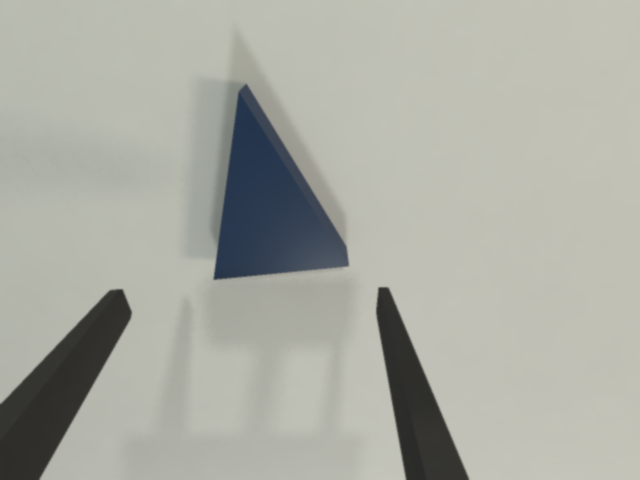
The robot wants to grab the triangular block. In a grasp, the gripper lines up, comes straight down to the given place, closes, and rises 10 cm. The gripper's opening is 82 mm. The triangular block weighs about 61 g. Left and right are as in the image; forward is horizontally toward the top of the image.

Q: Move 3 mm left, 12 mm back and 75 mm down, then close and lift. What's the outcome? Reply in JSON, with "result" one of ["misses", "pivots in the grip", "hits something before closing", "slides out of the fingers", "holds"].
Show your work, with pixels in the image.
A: Open fingertips: [193, 220] and [349, 218]
Their height above the table: 9 mm
Way in: clear.
The fingers overlap it by 10 mm from their tips.
Width at the pads: 57 mm
Once gripped, the pads press on it about 20° from head-on.
Weight: about 61 g
Center of mass: [271, 214], 3 mm horizontally from the middle of where it's gripped
The pads can hold that.
Answer: {"result": "holds"}
